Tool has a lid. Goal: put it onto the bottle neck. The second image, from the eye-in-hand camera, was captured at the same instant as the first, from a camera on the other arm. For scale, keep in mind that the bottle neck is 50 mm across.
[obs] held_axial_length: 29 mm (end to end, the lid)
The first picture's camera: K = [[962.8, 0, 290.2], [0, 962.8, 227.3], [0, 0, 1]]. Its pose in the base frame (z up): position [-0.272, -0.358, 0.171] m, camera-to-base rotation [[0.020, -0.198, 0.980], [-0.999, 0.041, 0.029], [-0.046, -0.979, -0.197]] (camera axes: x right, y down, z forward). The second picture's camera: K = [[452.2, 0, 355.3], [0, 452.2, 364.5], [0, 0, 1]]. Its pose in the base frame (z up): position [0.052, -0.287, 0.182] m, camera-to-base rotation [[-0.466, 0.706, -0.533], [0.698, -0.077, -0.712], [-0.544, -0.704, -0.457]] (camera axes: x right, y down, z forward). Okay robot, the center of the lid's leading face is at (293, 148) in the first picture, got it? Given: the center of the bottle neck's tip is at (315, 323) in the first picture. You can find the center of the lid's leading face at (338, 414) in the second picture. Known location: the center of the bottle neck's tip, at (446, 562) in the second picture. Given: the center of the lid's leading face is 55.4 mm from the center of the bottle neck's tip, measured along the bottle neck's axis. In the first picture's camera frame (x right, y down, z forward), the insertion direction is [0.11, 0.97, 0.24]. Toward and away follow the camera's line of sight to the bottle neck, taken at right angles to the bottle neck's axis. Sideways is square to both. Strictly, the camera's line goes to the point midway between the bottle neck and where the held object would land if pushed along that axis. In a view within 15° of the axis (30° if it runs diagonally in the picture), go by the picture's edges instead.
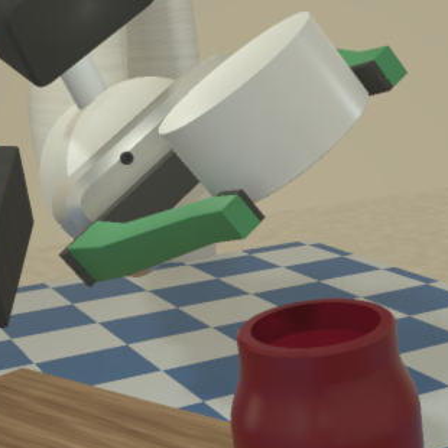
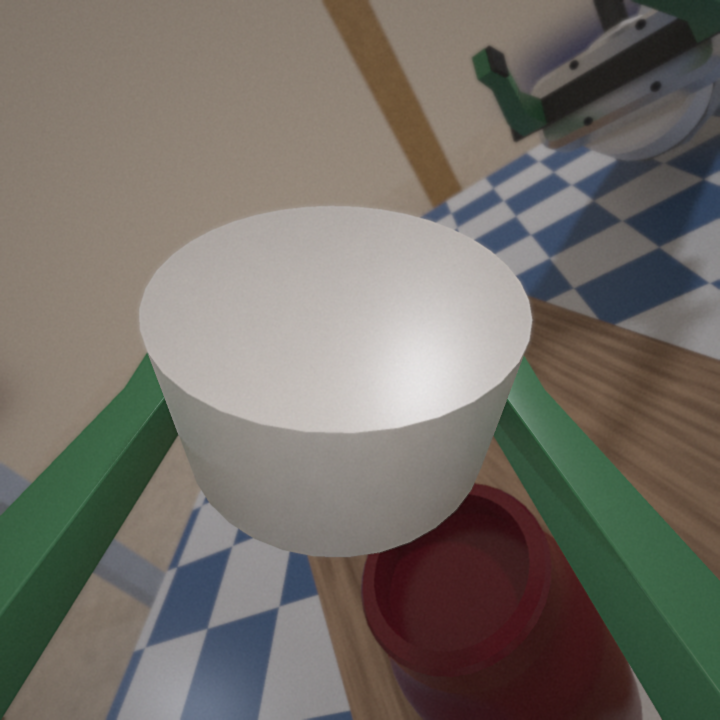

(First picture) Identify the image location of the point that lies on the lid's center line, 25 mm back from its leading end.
(241, 83)
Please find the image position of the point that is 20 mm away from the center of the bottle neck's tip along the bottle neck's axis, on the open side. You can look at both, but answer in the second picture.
(413, 516)
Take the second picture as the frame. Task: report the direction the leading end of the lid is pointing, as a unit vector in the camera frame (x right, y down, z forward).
[-0.03, 0.73, 0.68]
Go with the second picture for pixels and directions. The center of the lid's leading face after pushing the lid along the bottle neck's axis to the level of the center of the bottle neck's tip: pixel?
(448, 566)
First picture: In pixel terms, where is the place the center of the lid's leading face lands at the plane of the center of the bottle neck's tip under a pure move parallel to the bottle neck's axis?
(312, 323)
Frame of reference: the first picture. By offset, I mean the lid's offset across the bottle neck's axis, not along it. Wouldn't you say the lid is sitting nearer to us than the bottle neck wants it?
No
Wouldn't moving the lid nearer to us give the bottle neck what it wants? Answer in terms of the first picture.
Yes
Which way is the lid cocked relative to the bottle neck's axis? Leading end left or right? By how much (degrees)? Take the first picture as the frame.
Right, 31°
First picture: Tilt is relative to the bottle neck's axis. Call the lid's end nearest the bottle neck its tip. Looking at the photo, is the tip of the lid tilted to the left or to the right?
To the right.
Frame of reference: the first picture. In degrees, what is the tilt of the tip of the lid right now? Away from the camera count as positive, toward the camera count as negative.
+8°
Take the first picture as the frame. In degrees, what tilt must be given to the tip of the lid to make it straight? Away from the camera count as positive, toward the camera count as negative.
-8°
